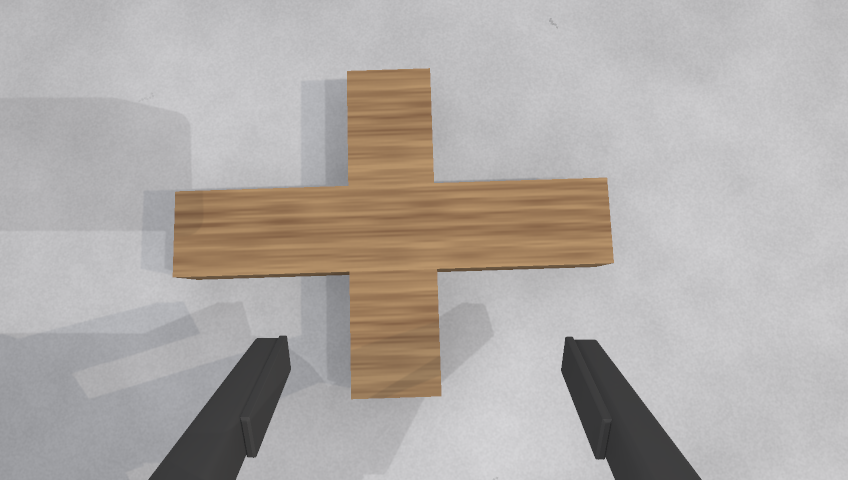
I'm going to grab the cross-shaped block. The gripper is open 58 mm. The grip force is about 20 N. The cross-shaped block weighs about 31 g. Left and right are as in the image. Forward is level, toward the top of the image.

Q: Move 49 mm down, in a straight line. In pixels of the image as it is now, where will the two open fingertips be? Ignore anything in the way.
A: (332, 336) and (520, 337)

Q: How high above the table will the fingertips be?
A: -18 mm

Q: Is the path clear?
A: No.
